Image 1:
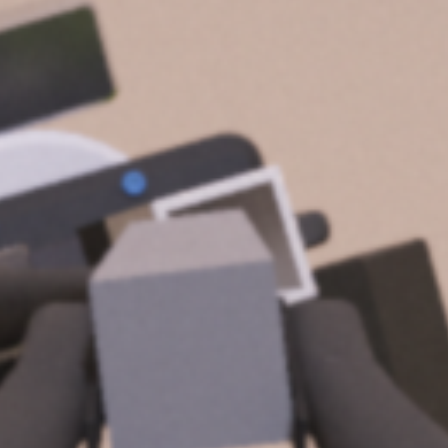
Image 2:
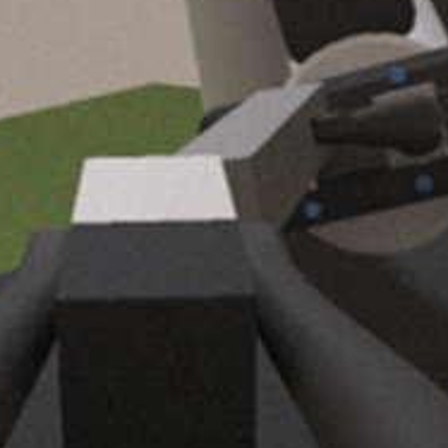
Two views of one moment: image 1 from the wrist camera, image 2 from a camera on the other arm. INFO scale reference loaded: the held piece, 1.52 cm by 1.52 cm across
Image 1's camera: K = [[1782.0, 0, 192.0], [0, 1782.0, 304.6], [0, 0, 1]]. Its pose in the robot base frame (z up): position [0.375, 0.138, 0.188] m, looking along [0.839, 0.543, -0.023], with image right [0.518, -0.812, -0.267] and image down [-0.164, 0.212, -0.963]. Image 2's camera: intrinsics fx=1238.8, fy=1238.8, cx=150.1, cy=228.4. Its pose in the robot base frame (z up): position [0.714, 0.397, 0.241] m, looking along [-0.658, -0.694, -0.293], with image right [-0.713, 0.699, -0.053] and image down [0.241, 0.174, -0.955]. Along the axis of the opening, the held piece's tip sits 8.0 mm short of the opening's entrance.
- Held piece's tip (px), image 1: (192, 271)
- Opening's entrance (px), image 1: (235, 250)
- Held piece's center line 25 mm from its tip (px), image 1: (192, 287)
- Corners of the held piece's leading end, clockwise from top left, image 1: (130, 222), (241, 209), (254, 319), (144, 333)
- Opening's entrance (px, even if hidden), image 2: (154, 220)
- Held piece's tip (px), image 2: (210, 210)
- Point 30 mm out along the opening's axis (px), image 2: (153, 175)
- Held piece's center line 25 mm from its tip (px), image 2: (239, 179)
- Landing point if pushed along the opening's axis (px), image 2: (213, 224)
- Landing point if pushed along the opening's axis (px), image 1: (179, 273)

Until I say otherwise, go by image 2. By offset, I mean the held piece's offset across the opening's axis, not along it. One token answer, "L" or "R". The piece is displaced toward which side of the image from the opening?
R

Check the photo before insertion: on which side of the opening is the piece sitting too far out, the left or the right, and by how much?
The right, 9 mm

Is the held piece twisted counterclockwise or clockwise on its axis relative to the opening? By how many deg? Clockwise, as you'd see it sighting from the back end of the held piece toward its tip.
9.4° clockwise

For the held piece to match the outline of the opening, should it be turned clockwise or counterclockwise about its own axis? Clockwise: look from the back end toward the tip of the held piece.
Counterclockwise

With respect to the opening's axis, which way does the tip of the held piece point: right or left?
Left

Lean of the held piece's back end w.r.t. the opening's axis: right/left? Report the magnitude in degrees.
14.2° right

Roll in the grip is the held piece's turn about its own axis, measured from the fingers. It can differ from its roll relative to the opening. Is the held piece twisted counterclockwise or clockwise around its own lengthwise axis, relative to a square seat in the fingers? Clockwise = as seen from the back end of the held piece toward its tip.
Counterclockwise

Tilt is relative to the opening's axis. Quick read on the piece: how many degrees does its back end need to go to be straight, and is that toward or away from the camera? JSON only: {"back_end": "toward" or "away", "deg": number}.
{"back_end": "toward", "deg": 3.4}

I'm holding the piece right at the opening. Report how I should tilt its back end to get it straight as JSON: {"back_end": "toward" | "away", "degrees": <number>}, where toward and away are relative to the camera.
{"back_end": "toward", "degrees": 3.4}

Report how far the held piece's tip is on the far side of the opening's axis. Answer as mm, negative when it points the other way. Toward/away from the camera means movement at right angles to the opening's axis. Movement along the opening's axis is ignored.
2

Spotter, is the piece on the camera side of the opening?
No

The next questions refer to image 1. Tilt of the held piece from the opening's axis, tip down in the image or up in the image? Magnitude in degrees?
6.2° up

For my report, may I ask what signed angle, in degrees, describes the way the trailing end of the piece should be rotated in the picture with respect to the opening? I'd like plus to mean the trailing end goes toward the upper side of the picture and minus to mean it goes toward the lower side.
+6.2°
